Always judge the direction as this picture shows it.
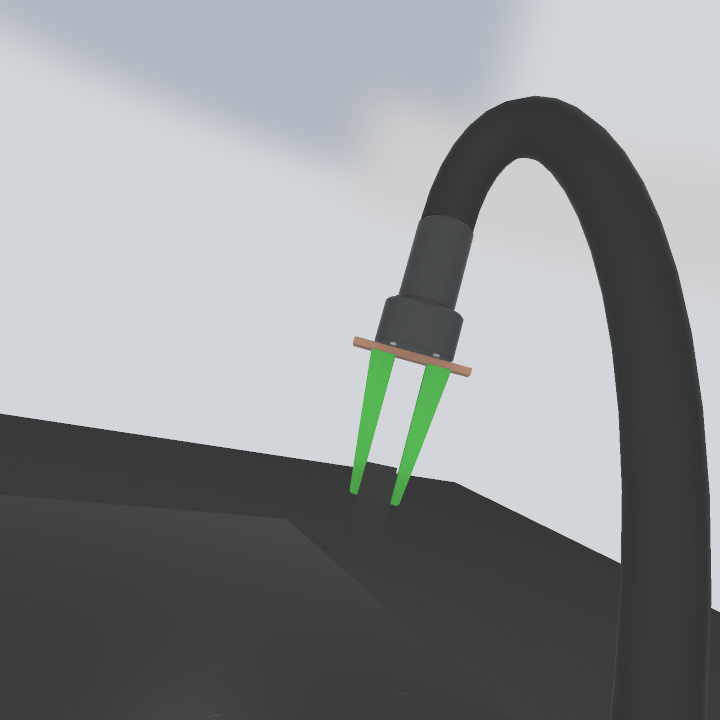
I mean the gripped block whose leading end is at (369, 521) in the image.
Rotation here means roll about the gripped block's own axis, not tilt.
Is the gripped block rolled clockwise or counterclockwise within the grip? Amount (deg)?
Counterclockwise, 5 deg

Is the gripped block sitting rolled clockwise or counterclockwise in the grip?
Counterclockwise
